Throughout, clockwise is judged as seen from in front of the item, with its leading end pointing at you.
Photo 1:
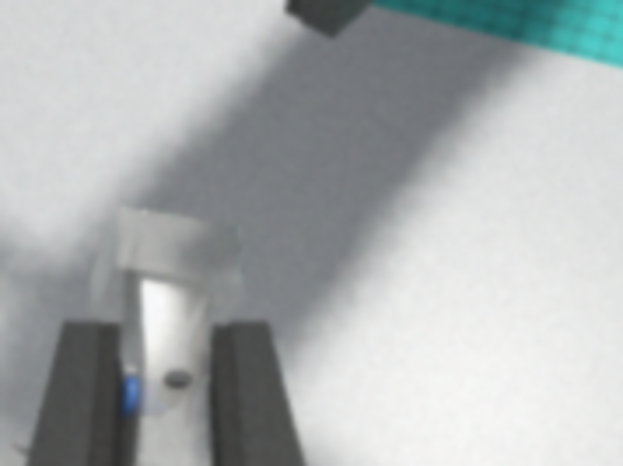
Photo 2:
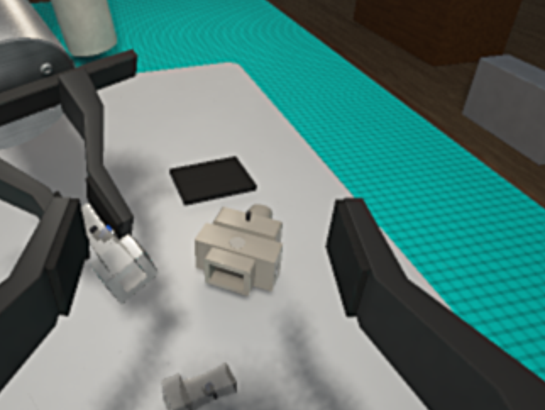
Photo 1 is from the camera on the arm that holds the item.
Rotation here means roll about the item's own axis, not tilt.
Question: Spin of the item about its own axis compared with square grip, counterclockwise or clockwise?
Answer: counterclockwise
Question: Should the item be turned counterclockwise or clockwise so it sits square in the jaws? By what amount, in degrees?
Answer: 14° clockwise
